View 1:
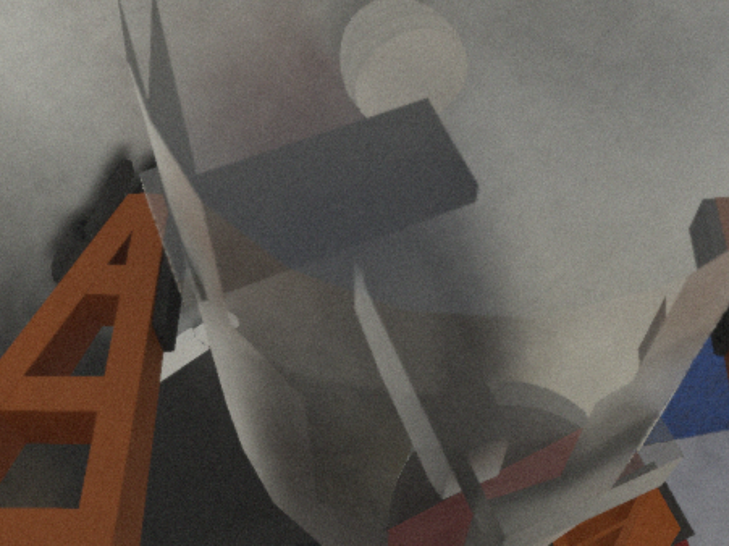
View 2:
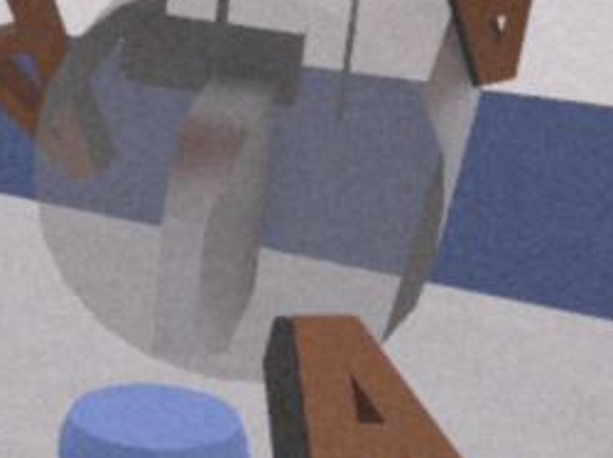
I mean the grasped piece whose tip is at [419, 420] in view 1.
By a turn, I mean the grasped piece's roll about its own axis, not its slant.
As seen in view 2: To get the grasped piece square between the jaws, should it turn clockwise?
no
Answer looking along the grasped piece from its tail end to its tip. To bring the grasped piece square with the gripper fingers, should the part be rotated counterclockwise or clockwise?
clockwise
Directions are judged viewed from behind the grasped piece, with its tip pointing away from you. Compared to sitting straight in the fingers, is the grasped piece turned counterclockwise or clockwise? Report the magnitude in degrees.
counterclockwise, 23.7°
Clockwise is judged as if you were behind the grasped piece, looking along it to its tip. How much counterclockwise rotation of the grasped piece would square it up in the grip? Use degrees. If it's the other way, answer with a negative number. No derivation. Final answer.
-23.7
